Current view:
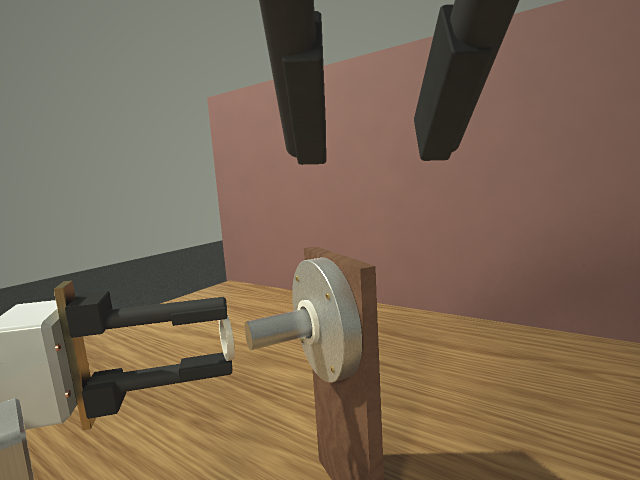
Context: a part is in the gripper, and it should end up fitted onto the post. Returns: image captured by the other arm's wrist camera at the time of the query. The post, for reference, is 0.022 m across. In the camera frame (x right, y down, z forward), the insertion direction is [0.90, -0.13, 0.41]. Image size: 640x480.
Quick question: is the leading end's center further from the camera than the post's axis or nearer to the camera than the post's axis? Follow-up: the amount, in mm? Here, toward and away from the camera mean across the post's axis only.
Hard to tell from this view: probably between 4 mm further and 20 mm further. I'd look again from closer, or from another side.
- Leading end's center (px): (229, 336)
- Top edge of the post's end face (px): (245, 321)
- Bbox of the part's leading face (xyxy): [224, 312, 234, 359]
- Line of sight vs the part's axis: 81°
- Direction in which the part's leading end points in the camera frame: [0.90, -0.11, 0.41]
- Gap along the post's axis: 13 mm
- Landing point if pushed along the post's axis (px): (245, 332)
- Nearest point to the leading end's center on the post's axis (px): (231, 339)
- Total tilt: 1°
